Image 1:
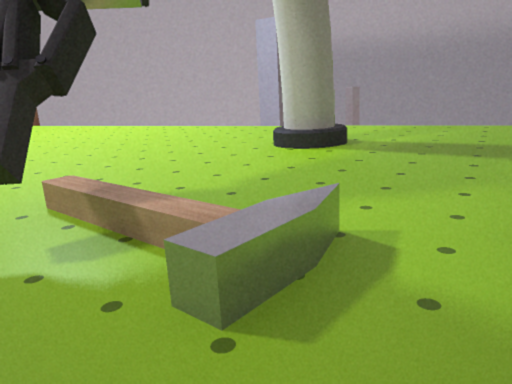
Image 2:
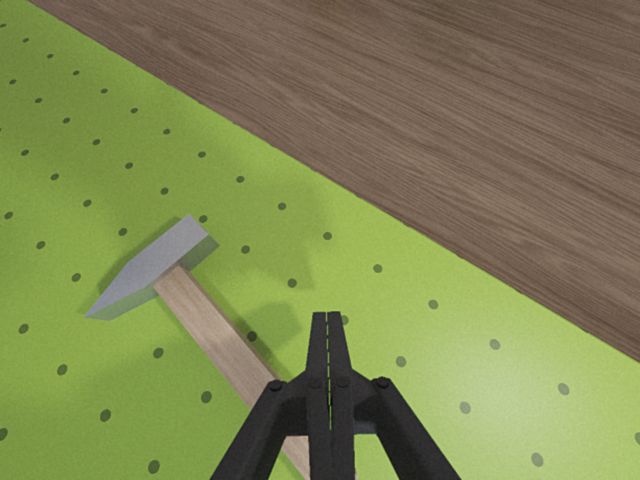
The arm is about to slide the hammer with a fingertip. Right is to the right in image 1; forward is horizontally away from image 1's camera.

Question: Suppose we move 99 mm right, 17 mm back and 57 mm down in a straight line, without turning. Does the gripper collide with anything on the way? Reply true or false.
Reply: true
